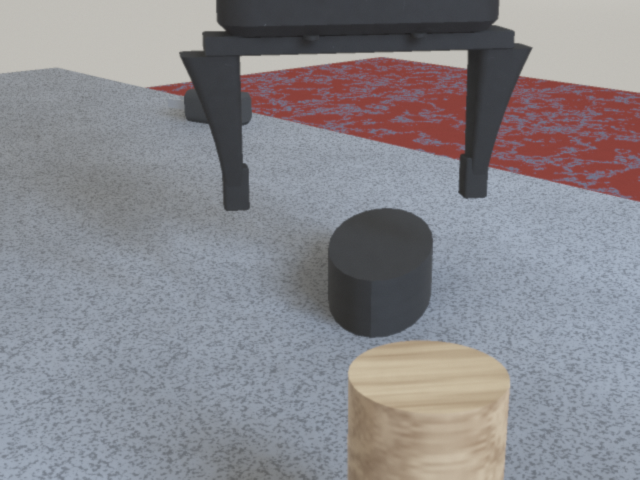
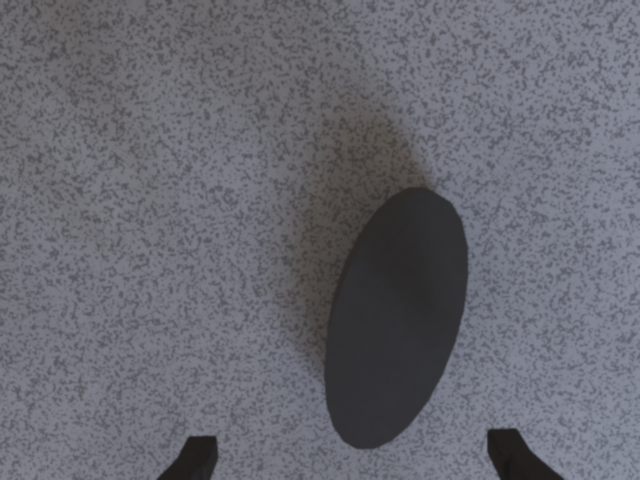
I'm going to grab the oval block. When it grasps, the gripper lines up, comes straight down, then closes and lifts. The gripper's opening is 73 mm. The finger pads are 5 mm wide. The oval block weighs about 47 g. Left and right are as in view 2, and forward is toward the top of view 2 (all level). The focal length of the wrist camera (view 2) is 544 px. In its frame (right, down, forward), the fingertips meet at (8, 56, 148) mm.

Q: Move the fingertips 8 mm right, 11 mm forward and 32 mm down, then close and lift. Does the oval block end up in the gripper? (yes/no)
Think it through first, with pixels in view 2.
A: Open fingertips: (262, 363) and (487, 356)
Their height above the table: 12 mm
Way in: clear.
The fingers overlap it by 9 mm from their tips.
Width at the pads: 37 mm
Once gripped, the pads press on it about 10° from head-on.
Weight: about 47 g
Center of mass: (391, 316), 15 mm horizontally from the middle of where it's gripped
The pads can hold that.
Answer: yes
